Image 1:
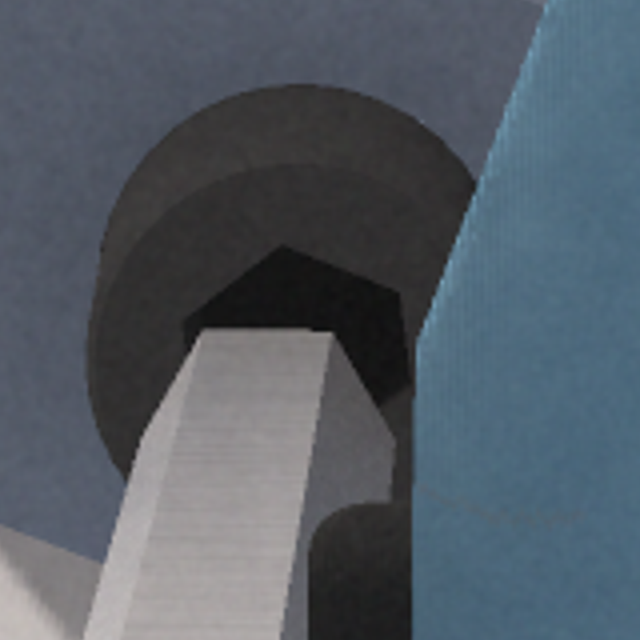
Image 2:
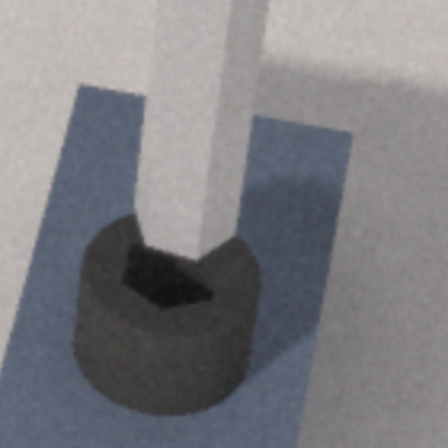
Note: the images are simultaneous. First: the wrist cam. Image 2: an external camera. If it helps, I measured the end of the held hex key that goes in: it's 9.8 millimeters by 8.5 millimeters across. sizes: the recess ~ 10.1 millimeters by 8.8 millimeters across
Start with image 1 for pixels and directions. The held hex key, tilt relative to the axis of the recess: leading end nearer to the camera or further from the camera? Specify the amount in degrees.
Further, 1°
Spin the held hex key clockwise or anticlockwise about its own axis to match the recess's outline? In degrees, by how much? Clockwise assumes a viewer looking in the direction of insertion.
Clockwise, 22°
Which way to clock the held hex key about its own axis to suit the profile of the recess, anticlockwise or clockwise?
Clockwise
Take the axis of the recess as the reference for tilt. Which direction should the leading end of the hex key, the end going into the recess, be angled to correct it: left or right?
left
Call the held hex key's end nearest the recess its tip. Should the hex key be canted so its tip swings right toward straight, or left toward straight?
Left
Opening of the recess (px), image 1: (299, 368)
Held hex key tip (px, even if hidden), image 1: (269, 434)
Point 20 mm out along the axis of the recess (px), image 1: (294, 534)
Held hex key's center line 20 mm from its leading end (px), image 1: (234, 606)
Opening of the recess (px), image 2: (171, 271)
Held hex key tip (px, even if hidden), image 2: (183, 224)
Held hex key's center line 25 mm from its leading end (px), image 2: (208, 38)
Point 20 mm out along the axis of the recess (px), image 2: (190, 123)
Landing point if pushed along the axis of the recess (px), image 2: (176, 279)
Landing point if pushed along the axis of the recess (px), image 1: (272, 374)
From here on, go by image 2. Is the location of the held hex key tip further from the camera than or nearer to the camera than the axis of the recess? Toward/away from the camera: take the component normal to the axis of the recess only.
Nearer
